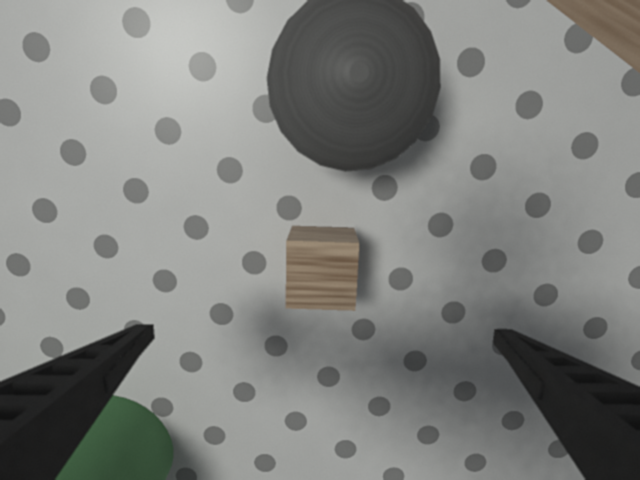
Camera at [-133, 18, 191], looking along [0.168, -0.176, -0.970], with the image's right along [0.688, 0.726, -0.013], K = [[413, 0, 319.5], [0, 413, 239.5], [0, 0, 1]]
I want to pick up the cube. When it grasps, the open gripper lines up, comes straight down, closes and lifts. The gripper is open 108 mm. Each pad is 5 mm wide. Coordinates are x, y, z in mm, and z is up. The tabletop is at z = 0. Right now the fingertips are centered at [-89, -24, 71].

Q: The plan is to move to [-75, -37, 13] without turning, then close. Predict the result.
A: The fingers miss it, and close on air.

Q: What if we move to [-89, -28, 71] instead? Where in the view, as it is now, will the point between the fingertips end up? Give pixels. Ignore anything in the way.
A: [314, 340]

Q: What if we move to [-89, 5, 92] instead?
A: [404, 302]

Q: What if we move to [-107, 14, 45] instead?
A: [367, 199]

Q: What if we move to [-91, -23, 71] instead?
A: [319, 325]
